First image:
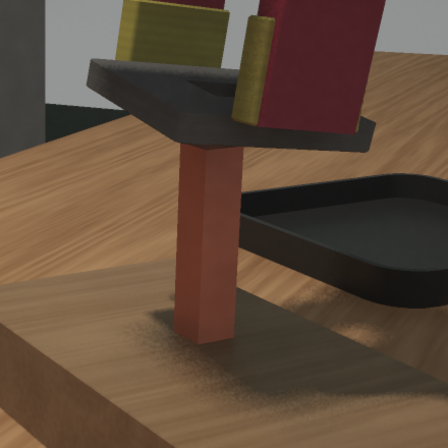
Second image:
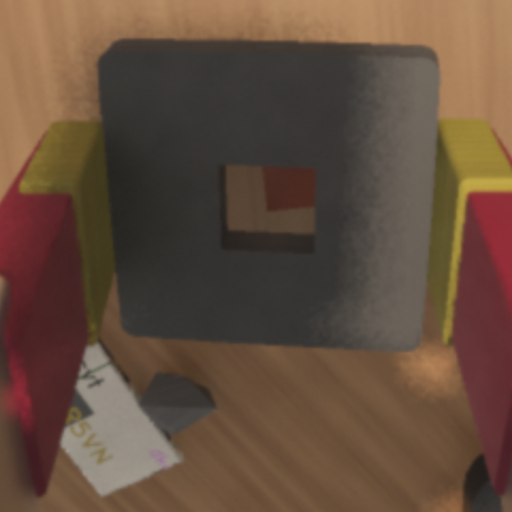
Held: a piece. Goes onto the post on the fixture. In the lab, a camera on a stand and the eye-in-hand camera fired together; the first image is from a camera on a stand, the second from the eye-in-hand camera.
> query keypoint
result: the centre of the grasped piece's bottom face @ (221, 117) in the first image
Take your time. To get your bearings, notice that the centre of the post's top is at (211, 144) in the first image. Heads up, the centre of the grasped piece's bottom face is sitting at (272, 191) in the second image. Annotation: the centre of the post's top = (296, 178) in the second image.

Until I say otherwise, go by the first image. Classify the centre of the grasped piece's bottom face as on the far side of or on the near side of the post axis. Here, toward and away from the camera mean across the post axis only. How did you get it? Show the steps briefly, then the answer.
The first image: leading end at (221, 117), post at (211, 144)
The second image: leading end at (272, 191), post at (296, 178)
Let g be the gap along the axis, d the offset away from the first image's camera, and s the offset to the right in the first image
s ≈ 1.8 mm
In the first image it looks 5.9 mm out along the axis: 0.98 g + 0.19 d = 5.9
In the second image it looks -3.7 mm across the axis (right is positive): 0.81 d - 0.58 s = -3.7
Solving: g = 6.7 mm, d = -3.3 mm
Answer: Near side
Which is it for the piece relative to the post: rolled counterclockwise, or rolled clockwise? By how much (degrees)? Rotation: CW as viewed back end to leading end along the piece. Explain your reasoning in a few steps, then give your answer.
Across its leading end, its midline runs from (126, 111) to (310, 122)
Matched to the post, that would run from (131, 114) to (303, 119)
So it's rolled about 6° clockwise
Answer: Clockwise, 6°
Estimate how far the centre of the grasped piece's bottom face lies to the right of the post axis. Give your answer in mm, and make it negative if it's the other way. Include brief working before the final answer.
Leading end at (221, 117), post at (211, 144)
Gap along the axis ≈ 6.6 mm
Pushed straight on, it lands at (219, 147)
Its miss has a component of 8.2 px right
Scale that way ≈ 4.61 px/mm
Offset = 8.2 / 4.61 = 1.8 mm
Answer: 1.8
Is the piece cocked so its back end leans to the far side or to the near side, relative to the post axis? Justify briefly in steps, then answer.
If it were straight, the piece would be seen about 80° from end-on
It's seen about 78° from end-on
Its back end leans 80 - 78 = 2° to the near side, so its leading end points to the far side
Answer: Near side
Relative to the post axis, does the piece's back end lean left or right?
Right
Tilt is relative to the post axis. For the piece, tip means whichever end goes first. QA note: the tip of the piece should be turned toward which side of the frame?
Right
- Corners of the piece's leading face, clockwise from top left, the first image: (82, 84), (256, 96), (373, 153), (177, 144)
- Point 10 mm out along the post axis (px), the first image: (213, 99)
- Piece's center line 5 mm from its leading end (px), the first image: (226, 95)
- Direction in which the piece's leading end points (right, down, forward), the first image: [-0.14, 0.93, 0.35]
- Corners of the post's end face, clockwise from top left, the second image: (260, 150), (325, 144), (330, 205), (267, 211)
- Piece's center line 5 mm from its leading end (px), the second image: (268, 206)
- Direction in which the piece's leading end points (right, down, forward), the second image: [0.13, -0.45, 0.88]
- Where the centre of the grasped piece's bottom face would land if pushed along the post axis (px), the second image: (271, 177)
